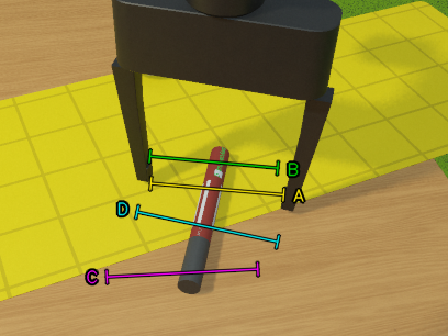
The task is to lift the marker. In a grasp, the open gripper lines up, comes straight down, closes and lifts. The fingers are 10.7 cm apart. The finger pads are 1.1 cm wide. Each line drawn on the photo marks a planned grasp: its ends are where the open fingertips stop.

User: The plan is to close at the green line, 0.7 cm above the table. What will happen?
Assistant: It's held firmly, and lifts cleanly.
